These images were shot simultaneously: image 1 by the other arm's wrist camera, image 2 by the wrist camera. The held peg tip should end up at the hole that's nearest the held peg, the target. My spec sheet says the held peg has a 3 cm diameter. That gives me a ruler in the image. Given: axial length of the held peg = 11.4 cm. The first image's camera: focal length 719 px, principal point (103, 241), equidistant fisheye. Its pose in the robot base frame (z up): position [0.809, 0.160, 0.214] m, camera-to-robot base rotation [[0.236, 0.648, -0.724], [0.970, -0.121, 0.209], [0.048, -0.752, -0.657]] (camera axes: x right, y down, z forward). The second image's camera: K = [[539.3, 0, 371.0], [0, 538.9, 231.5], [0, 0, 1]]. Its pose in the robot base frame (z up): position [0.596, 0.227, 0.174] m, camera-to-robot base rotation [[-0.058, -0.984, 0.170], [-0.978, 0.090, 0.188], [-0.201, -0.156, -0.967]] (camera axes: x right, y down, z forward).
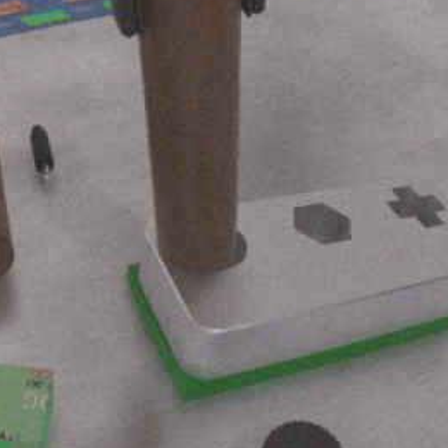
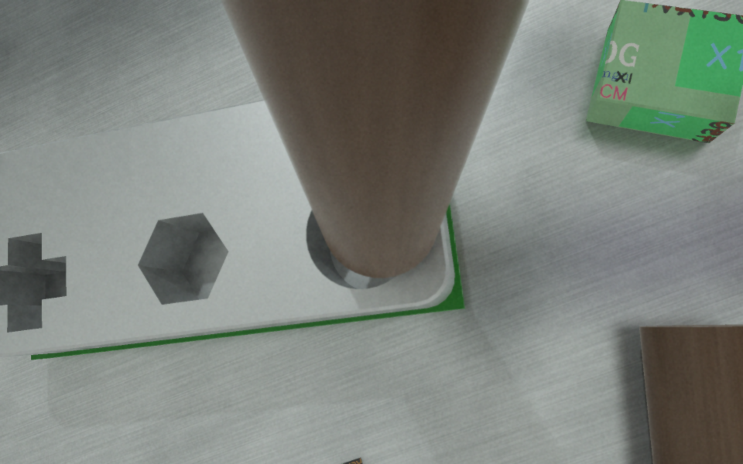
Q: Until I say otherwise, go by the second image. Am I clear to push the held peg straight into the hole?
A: Not yet. Tilt the held peg's tail end 10 degrees to the left and 6 degrees toward the bottom of the picture, pivoting on its tip. Move the held peg 5.9 mm to the left and 2.1 mm toward the bottom of the picture. Then guide it straight in.
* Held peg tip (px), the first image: (196, 241)
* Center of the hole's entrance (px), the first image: (208, 243)
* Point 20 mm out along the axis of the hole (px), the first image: (216, 202)
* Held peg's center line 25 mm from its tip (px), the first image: (195, 195)
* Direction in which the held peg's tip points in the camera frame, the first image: [0.11, 0.66, 0.74]
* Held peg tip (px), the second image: (380, 221)
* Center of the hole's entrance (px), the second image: (360, 231)
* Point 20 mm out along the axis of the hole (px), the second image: (341, 218)
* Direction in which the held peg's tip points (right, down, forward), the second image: [0.02, 0.25, 0.97]
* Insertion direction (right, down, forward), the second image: [0.20, 0.16, 0.97]
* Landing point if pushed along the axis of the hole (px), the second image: (382, 223)
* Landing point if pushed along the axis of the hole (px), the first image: (195, 248)
